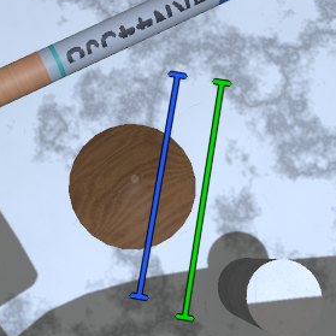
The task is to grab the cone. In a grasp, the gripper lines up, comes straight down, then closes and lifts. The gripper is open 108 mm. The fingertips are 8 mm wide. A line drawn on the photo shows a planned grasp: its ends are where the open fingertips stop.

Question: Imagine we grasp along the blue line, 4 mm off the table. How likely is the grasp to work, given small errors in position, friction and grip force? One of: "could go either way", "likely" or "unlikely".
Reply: unlikely
